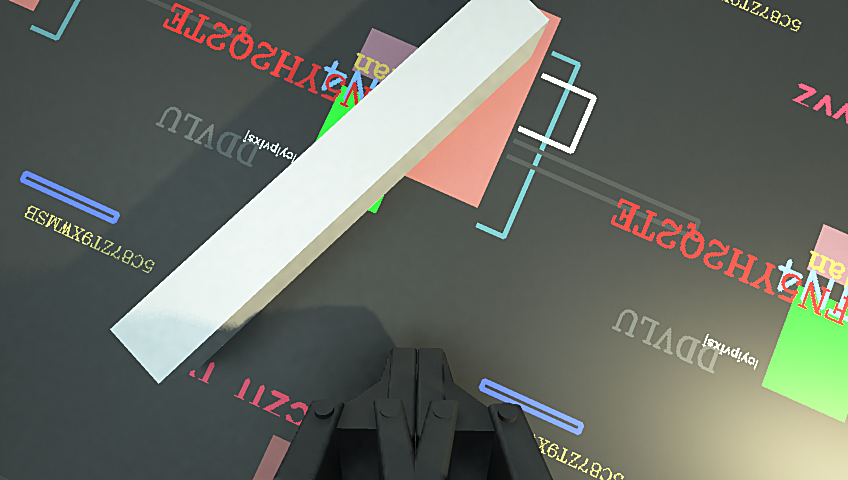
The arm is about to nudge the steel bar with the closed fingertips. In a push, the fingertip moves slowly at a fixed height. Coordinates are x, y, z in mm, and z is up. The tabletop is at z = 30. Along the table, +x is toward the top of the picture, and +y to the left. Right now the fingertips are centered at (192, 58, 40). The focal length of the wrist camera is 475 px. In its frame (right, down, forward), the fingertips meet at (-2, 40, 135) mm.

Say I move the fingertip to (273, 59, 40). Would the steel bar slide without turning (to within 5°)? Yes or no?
No

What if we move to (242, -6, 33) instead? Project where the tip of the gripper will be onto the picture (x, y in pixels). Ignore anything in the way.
(624, 209)
